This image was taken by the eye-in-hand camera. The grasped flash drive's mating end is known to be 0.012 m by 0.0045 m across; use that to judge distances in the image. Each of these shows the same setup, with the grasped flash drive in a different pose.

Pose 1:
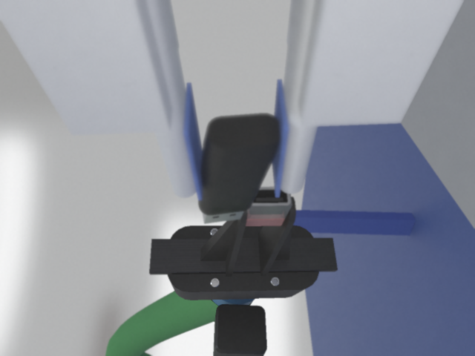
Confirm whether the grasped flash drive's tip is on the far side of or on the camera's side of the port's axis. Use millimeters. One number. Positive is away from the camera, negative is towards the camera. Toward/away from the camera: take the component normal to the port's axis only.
-13.1
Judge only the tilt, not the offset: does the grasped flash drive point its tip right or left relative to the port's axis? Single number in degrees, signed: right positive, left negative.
-5
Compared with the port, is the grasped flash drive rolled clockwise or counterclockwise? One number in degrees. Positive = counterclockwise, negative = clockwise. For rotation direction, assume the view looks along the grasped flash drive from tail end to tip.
9
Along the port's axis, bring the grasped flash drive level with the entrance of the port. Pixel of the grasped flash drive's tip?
(221, 222)

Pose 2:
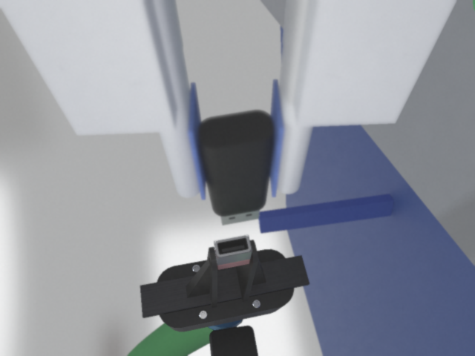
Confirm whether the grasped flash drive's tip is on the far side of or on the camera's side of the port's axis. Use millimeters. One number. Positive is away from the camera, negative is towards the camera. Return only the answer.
-0.7
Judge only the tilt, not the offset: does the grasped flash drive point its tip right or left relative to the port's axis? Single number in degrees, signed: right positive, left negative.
2
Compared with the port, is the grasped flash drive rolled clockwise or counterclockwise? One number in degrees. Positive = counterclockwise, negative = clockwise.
-1
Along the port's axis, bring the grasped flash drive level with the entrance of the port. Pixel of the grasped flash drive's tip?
(236, 248)

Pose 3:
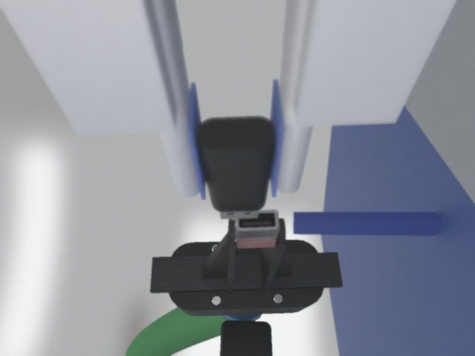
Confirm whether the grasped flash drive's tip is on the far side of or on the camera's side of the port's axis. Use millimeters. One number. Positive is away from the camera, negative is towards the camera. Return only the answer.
-0.4
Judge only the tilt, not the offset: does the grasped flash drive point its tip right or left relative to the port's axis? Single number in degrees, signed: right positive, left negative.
0
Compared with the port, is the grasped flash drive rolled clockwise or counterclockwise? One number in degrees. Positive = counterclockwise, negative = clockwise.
0
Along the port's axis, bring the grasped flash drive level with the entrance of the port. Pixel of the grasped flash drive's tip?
(239, 220)

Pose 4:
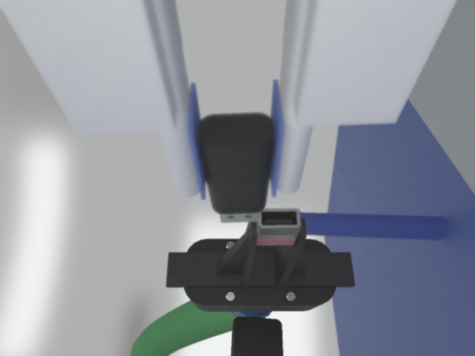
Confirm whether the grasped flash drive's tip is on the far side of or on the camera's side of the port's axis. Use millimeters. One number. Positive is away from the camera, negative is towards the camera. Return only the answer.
-5.1
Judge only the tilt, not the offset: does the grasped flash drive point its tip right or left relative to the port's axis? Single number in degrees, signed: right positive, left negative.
0
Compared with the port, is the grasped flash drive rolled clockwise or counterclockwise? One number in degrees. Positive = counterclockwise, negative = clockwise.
2
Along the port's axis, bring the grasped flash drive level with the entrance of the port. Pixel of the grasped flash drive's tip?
(239, 227)

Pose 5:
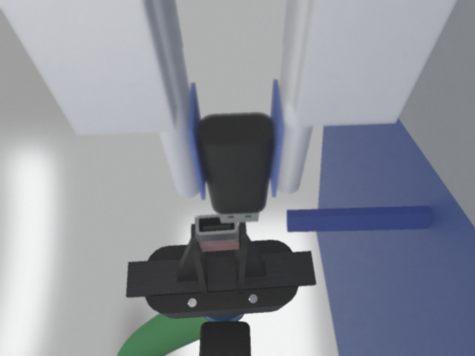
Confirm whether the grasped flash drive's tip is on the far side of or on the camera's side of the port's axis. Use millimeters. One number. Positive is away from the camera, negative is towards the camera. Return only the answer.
-2.2
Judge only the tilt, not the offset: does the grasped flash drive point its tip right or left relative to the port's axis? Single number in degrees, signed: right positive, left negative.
0
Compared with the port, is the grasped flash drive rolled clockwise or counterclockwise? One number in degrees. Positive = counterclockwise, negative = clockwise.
-2
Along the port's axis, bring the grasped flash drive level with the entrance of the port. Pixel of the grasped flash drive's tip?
(239, 226)

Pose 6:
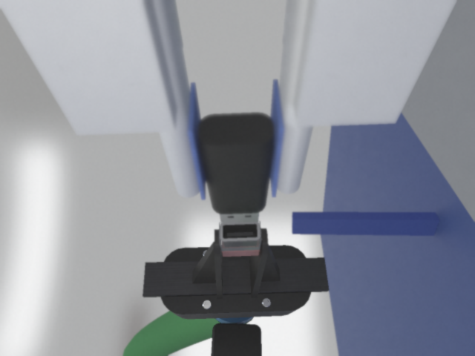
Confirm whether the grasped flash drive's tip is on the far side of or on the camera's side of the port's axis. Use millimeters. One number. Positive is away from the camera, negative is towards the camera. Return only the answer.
0.0
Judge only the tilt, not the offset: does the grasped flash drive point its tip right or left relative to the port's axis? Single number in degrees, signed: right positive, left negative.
0
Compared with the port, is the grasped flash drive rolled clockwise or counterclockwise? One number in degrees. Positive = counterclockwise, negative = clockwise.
0
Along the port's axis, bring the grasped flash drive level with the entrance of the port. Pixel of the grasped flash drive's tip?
(239, 231)

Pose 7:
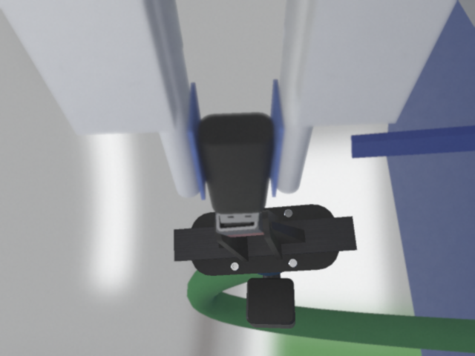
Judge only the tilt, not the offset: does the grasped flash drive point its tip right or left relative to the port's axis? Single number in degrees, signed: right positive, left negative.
-10
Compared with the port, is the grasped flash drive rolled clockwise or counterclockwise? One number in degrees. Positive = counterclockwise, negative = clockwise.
0
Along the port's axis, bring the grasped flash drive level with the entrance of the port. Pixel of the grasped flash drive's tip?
(245, 220)
